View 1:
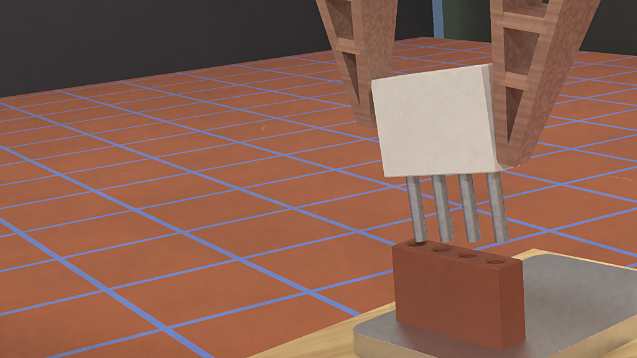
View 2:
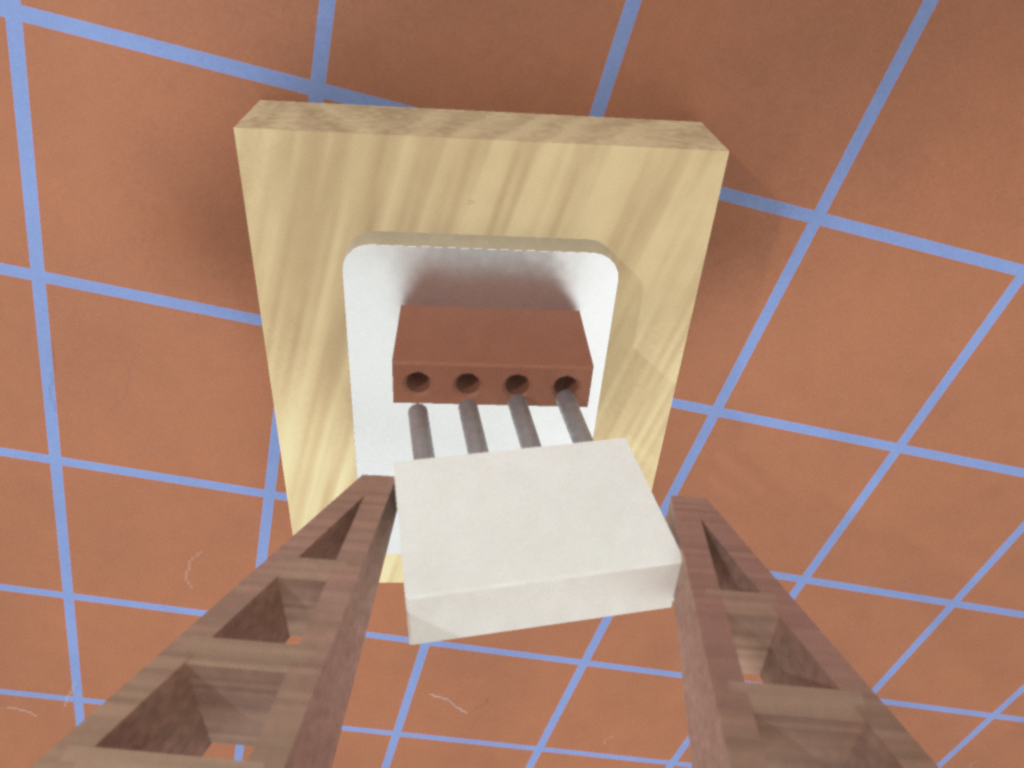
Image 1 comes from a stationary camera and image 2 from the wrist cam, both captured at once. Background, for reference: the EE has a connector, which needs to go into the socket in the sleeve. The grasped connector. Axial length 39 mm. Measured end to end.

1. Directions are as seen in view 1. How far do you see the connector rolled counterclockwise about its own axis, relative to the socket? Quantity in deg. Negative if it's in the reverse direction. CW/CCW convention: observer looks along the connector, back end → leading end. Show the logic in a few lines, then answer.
Across its leading end, its midline runs from (417, 240) to (507, 241)
Matched to the socket, that would run from (418, 240) to (505, 241)
So it's rolled about 2° counterclockwise
Answer: 2
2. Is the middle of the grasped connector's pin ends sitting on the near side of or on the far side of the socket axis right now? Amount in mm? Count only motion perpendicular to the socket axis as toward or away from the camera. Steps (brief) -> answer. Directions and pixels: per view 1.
View 1: leading end at (460, 240), socket at (454, 251)
View 2: leading end at (492, 404), socket at (492, 386)
Let g be the gap along the axis, d the offset away from view 1's camera, and s the offset to the right in view 1
s ≈ 1.4 mm
In view 1 it looks 2.5 mm out along the axis: 0.96 g + 0.29 d = 2.5
In view 2 it looks -0.2 mm across the axis (right is positive): 0.61 d - 0.79 s = -0.2
Solving: g = 2.2 mm, d = 1.5 mm
Answer: Far side, 1.5 mm
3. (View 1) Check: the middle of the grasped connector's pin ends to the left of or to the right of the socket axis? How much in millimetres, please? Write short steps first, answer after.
Leading end at (460, 240), socket at (454, 251)
Gap along the axis ≈ 2.1 mm
Pushed straight in, it lands at (460, 249)
Its miss has a component of 6.3 px right
Scale that way ≈ 4.43 px/mm
Offset = 6.3 / 4.43 = 1.4 mm
Answer: Right, 1.4 mm
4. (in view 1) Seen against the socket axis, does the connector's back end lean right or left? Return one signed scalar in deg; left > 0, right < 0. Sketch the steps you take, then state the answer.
Leading end at (460, 240)
30 mm back along its center line: (441, 110)
If it were straight, that would be at (453, 110)
The difference has a component of 11.8 px left
At about 4.51 px/mm, that's 11.8 / 4.51 = 2.6 mm
Its back end leans asin(2.6 / 30) = 5° that way, so its leading end points right
Answer: 5
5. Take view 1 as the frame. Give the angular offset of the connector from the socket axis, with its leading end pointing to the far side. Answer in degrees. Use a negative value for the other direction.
-7
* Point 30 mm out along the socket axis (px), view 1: (447, 121)
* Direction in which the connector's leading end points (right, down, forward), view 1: [0.15, 0.98, 0.10]
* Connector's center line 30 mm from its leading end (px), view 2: (531, 546)
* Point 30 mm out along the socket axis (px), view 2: (498, 519)
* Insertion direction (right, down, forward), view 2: [-0.04, -0.56, 0.83]
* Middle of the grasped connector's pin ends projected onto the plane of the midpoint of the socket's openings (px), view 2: (492, 396)
